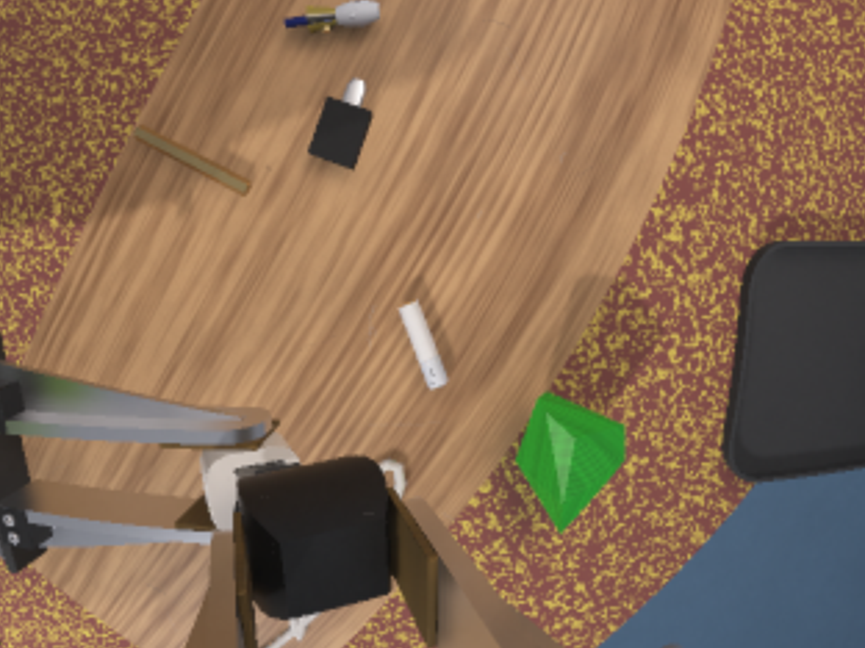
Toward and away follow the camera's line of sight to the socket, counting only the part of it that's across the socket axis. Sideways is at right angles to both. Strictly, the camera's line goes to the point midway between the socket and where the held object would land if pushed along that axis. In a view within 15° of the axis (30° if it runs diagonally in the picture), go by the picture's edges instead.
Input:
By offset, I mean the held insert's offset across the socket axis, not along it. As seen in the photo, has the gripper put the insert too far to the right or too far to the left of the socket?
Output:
It has put it too far to the right.
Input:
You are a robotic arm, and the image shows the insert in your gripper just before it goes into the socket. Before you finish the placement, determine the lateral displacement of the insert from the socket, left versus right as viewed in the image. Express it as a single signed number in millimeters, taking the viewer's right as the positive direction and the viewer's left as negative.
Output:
+4.4 mm
